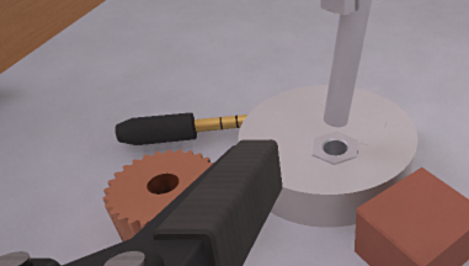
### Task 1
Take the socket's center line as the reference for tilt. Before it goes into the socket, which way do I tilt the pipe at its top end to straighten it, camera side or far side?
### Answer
Camera side
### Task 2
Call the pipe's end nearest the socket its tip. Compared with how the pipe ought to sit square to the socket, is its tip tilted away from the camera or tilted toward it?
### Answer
Toward it
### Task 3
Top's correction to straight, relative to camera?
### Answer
2° toward the camera.
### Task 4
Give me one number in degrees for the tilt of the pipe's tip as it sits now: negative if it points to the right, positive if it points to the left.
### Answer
+8°
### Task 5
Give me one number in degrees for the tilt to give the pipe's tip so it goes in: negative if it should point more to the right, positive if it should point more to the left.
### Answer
-8°
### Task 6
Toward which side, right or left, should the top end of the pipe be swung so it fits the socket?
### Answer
left
